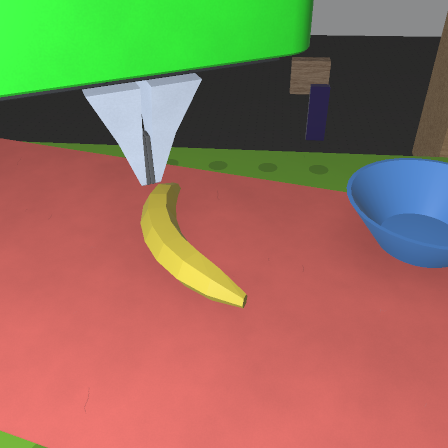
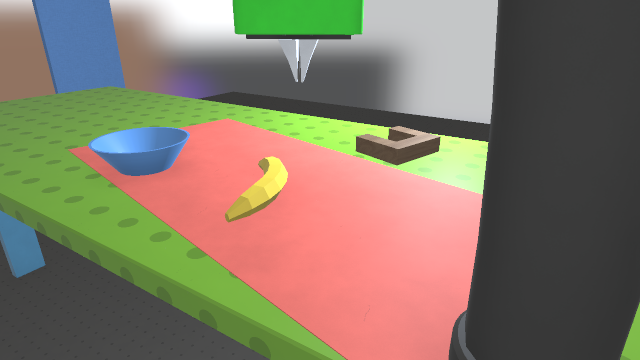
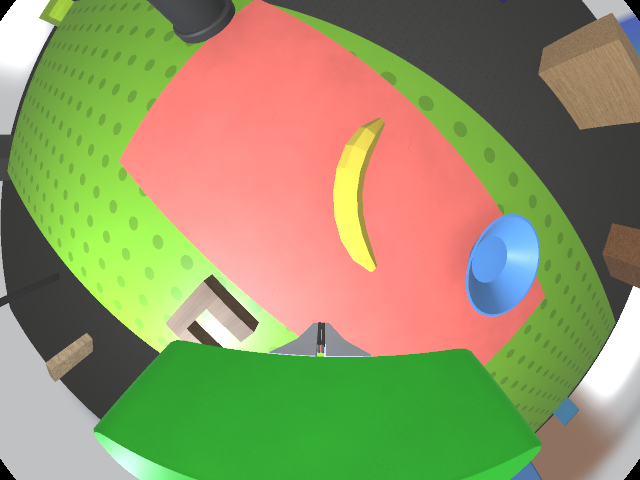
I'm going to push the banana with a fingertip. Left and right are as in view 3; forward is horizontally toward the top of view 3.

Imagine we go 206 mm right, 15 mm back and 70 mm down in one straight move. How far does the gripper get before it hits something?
All the way
